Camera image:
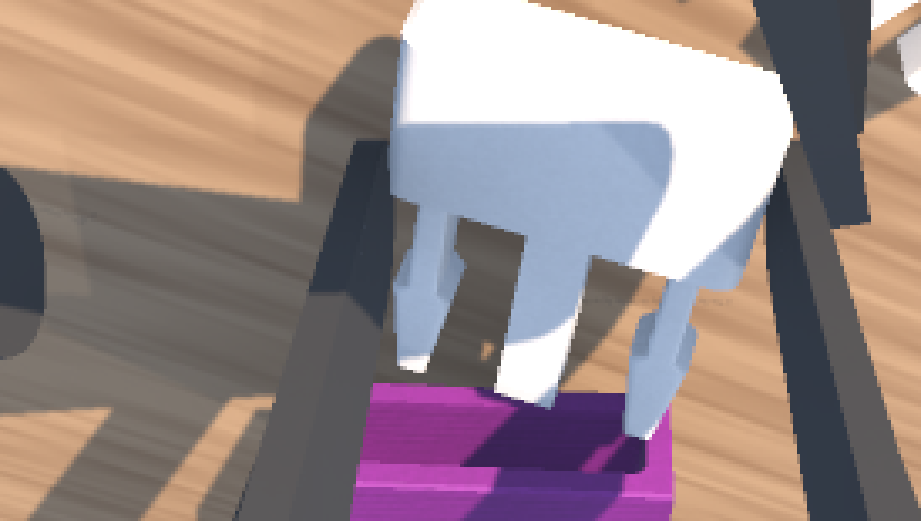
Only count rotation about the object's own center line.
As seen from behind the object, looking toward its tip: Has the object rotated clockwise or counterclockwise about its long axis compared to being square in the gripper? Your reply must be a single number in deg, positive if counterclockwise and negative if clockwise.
-14
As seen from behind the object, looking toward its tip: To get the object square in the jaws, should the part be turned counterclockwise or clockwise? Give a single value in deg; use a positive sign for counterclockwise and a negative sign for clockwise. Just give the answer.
+14
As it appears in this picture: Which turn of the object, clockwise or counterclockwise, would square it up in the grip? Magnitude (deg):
counterclockwise, 14 degrees
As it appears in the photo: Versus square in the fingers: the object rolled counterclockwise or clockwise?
clockwise
